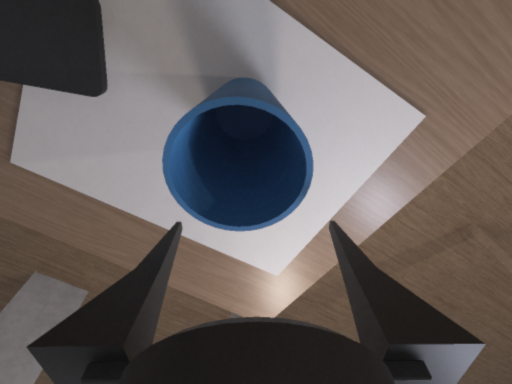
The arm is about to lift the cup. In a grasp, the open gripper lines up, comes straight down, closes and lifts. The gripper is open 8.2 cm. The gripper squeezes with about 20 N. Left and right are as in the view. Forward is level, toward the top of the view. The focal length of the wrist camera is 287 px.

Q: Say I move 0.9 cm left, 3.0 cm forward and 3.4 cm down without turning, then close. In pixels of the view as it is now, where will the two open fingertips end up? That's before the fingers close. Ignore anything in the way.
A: [171, 150] and [308, 149]

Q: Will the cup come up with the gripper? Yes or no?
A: Yes

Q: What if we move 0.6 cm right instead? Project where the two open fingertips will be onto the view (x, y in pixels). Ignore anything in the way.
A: [192, 224] and [339, 223]

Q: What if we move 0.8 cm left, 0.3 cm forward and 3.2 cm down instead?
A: [178, 189] and [305, 189]

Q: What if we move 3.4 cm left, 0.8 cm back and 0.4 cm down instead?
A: [126, 231] and [267, 231]

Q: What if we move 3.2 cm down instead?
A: [192, 194] and [318, 193]

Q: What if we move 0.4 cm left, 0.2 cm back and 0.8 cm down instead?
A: [177, 219] and [318, 218]

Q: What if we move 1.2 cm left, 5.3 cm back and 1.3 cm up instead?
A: [169, 305] and [302, 304]

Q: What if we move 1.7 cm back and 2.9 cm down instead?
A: [194, 218] and [316, 217]

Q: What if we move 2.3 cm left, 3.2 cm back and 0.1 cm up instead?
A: [151, 267] and [285, 266]
